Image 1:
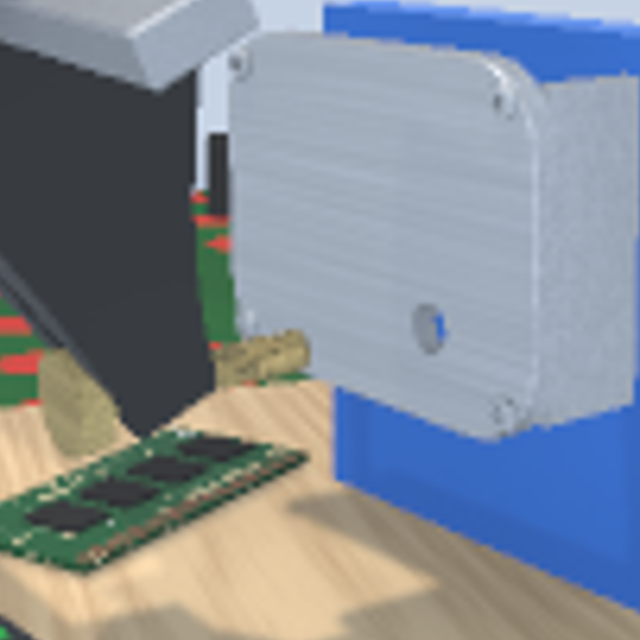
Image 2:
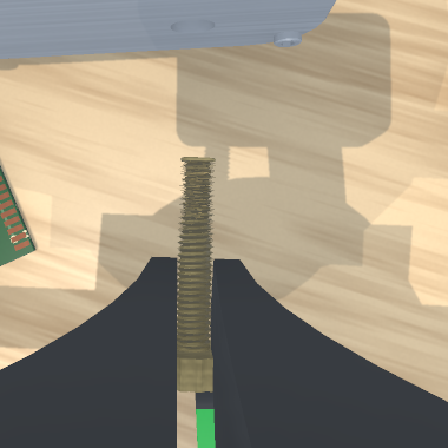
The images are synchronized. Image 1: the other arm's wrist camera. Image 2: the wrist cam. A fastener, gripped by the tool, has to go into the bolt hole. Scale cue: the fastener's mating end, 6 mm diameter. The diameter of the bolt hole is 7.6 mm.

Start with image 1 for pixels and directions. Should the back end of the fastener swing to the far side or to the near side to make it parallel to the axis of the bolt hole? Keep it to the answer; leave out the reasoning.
Near side
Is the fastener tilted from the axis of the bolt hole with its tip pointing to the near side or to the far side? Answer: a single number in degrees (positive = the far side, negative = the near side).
-5
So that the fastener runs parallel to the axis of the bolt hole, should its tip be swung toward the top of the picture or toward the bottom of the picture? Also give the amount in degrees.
Down, 1°
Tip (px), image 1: (300, 349)
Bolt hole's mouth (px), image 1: (428, 329)
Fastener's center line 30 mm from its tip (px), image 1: (100, 396)
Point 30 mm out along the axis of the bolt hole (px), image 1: (254, 366)
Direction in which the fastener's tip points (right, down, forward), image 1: [0.88, -0.17, 0.45]
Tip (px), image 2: (198, 157)
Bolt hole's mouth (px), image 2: (192, 26)
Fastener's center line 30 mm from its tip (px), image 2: (192, 342)
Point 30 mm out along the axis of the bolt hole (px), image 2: (201, 204)
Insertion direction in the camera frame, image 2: [-0.05, -0.99, 0.09]
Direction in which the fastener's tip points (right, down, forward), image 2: [0.03, -1.00, 0.04]
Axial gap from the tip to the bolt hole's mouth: 22.4 mm
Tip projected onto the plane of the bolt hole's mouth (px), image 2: (191, 24)
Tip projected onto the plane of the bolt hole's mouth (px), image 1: (428, 322)
